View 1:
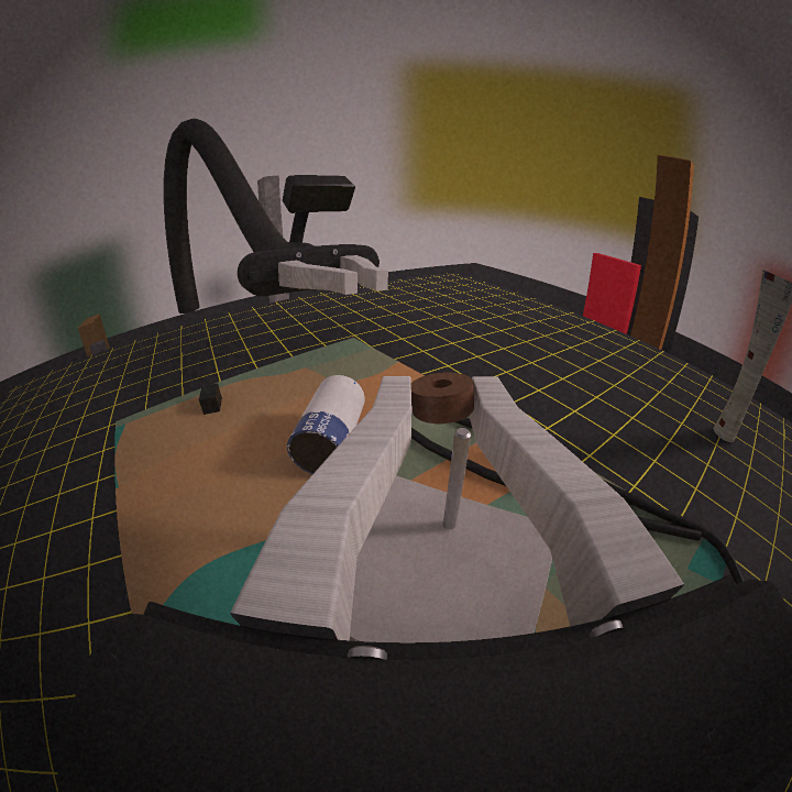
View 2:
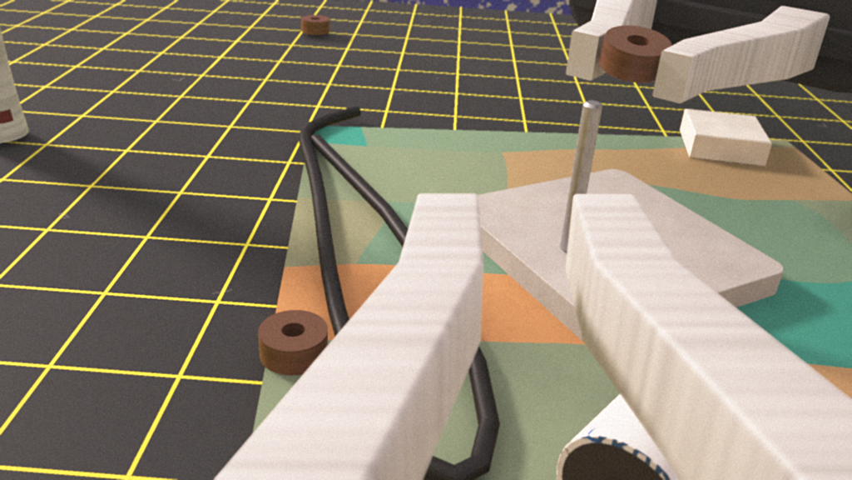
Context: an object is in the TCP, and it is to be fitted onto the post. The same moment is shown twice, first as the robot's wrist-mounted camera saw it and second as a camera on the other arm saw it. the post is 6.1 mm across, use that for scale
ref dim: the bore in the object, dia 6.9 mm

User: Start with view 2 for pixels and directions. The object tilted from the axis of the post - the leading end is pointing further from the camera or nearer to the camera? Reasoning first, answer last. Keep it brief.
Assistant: If it were straight, the object would be seen about 74° from end-on
It's seen about 64° from end-on
Its back end leans 74 - 64 = 10° nearer to the camera, so its leading end points further from the camera
So: further
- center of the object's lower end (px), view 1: (443, 409)
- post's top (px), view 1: (462, 431)
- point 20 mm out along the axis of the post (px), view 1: (468, 383)
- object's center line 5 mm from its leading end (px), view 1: (442, 395)
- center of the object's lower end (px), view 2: (630, 67)
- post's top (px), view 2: (593, 102)
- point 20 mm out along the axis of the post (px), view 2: (603, 41)
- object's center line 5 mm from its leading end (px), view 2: (634, 52)
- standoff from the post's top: 12.7 mm
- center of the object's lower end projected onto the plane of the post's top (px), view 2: (623, 105)
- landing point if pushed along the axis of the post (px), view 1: (440, 439)

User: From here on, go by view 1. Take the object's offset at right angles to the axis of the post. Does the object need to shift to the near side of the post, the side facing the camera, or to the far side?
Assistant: far

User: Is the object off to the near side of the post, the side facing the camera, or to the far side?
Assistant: near
